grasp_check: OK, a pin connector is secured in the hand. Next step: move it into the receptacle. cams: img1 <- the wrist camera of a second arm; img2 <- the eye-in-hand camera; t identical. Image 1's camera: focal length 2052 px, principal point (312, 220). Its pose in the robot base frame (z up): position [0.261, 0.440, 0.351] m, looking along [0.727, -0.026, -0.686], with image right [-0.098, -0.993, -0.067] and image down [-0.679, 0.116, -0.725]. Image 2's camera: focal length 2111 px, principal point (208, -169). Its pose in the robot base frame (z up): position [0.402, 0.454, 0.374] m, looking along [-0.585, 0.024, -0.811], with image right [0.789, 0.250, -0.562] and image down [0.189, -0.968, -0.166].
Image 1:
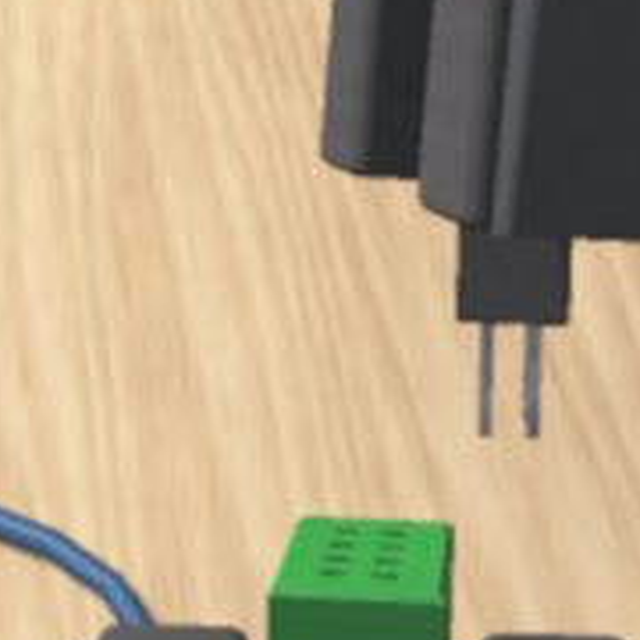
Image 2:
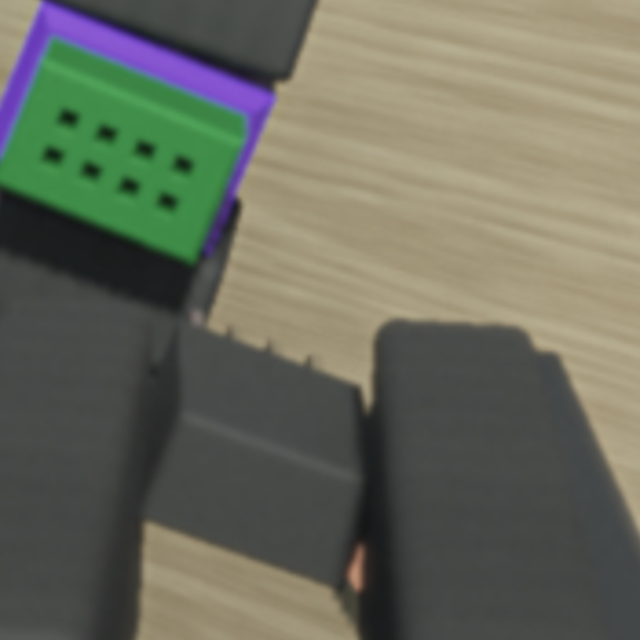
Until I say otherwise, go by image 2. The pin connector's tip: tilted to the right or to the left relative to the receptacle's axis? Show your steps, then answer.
Tip at (246, 357)
20 mm back along its center line: (262, 504)
If it were straight, that would be at (244, 497)
The difference has a component of 18.3 px to the right
At about 19.79 px/mm, that's 18.3 / 19.79 = 0.9 mm
Its rear end leans asin(0.9 / 20) = 3° that way, so its tip points to the left
So: left
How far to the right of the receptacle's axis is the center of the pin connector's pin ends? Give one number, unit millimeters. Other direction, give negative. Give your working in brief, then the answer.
Tip at (246, 357), receptacle at (117, 163)
Gap along the axis ≈ 4.3 mm
Pushed straight in, it lands at (246, 333)
Its miss has a component of 147.3 px to the right
Scale that way ≈ 16.19 px/mm
Offset = 147.3 / 16.19 = 9.1 mm
So: +9.1
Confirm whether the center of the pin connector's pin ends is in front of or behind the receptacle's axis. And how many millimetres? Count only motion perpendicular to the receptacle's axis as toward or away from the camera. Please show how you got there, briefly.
Image 2: tip at (246, 357), receptacle at (117, 163)
Image 1: tip at (507, 424), receptacle at (367, 551)
Let g be the gap along the axis, d the offset away from image 2's camera, and s the offset to the right in image 2
s ≈ 9.1 mm
In image 2 it looks 9.3 mm out along the axis: 0.27 g + 0.96 d - 0.13 s = 9.3
In image 1 it looks 7.2 mm out along the axis: 0.96 g + 0.06 d + 0.27 s = 7.2
Solving: g = 4.3 mm, d = 9.7 mm
So: 9.7 mm behind
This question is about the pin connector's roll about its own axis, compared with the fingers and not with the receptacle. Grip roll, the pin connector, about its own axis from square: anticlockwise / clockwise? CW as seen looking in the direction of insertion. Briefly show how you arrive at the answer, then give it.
Across its tip, its midline runs from (181, 333) to (311, 381)
Square in the fingers, that would run from (176, 355) to (315, 360)
So it's rolled about 19° clockwise
So: clockwise
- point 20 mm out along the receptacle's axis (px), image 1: (376, 157)
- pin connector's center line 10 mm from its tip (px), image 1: (513, 244)
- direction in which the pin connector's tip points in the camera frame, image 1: [-0.02, 1.00, 0.07]
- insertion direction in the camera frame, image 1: [-0.02, 0.99, 0.12]
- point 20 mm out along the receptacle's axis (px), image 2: (92, 263)
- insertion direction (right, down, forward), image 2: [0.02, -0.11, 0.99]
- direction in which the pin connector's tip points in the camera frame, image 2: [-0.02, -0.12, 0.99]
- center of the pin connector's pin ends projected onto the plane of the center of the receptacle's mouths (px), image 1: (504, 500)
